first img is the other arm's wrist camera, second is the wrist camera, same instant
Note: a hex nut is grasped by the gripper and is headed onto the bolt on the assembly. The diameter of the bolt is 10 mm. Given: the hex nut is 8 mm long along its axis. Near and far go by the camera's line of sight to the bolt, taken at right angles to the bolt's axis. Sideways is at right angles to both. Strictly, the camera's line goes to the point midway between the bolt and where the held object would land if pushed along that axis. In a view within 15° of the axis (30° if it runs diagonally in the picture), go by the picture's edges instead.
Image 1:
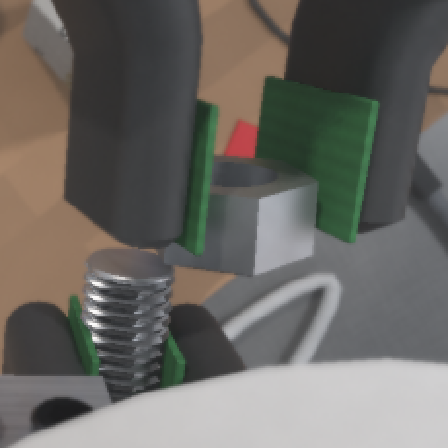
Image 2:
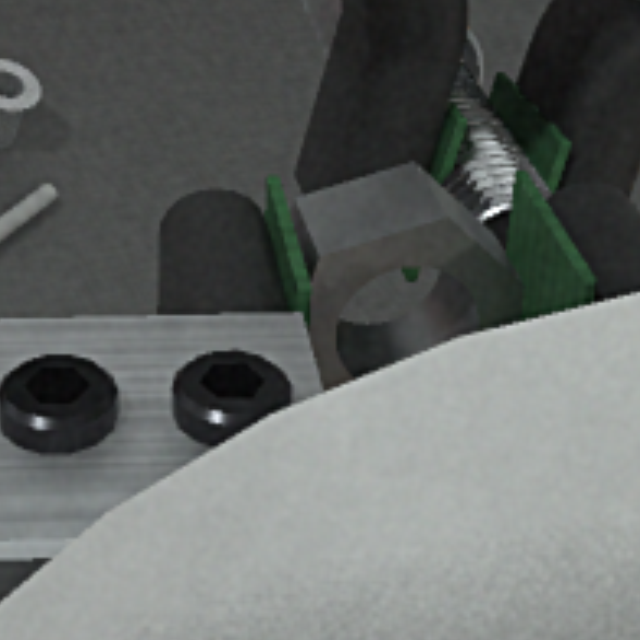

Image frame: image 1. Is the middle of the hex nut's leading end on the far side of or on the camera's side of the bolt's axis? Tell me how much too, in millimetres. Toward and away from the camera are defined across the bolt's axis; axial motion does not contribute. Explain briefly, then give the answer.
Image 1: leading end at (223, 246), bolt at (130, 262)
Image 2: leading end at (375, 266), bolt at (517, 258)
Let g be the gap along the axis, d the offset away from image 1's camera, and s the offset to the right in image 1
s ≈ 9.7 mm
In image 1 it looks 2.9 mm out along the axis: 0.94 g + 0.35 d - 0.02 s = 2.9
In image 2 it looks -9.6 mm across the axis (right is positive): -0.89 d - 0.46 s = -9.6
Solving: g = 1.1 mm, d = 5.8 mm
So: 5.8 mm to the far side
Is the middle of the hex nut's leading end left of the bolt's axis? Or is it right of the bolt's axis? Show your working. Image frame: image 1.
Leading end at (223, 246), bolt at (130, 262)
Gap along the axis ≈ 1.1 mm
Pushed straight on, it lands at (222, 255)
Its miss has a component of 90.6 px right
Scale that way ≈ 9.32 px/mm
Offset = 90.6 / 9.32 = 9.7 mm
So: right
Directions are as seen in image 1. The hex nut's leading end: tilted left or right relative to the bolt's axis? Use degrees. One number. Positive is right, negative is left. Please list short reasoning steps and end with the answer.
Leading end at (223, 246)
10 mm back along its center line: (228, 160)
If it were straight, that would be at (234, 160)
The difference has a component of 6.0 px left
At about 9.62 px/mm, that's 6.0 / 9.62 = 0.6 mm
Its back end leans asin(0.6 / 10) = 3° that way, so its leading end points right
So: +3
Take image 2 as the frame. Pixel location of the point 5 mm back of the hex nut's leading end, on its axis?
(393, 302)
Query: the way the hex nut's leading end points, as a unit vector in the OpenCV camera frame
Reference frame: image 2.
[-0.11, -0.37, 0.92]
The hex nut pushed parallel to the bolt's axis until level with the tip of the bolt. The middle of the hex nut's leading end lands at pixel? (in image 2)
(372, 258)
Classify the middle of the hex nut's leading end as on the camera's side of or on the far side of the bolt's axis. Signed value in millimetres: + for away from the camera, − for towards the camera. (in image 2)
-5.3
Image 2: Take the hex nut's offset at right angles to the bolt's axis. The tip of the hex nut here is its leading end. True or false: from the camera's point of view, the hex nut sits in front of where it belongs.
True
